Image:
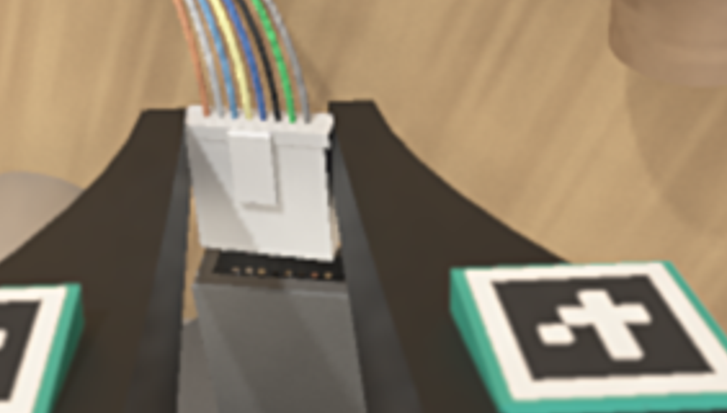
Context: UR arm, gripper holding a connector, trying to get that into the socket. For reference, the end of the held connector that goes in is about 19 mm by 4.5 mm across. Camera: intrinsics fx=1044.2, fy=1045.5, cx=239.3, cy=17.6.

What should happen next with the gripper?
Tilt the connector's back end 2° left and 6° toward the camera, pivoting on its leading end. Twist it 4° counterclockwise, as seen from its back end. Move the connector 1 mm right and 4 mm away from the camera. Then push it straight in.
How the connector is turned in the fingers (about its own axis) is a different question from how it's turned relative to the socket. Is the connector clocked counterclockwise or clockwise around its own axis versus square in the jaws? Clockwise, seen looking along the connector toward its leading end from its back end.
clockwise
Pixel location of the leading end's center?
(269, 244)
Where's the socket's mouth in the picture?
(280, 265)
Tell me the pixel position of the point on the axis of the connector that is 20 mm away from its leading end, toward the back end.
(256, 121)
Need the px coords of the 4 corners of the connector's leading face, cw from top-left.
(211, 228), (339, 241), (332, 261), (201, 247)
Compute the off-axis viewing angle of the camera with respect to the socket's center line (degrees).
47°
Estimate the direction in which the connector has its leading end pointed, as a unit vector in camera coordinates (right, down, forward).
[0.10, 0.91, 0.41]
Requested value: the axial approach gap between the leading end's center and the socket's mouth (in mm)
7 mm
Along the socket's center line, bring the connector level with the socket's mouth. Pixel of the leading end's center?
(275, 283)
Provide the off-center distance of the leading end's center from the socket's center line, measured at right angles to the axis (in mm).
4 mm
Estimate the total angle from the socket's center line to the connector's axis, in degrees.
6°
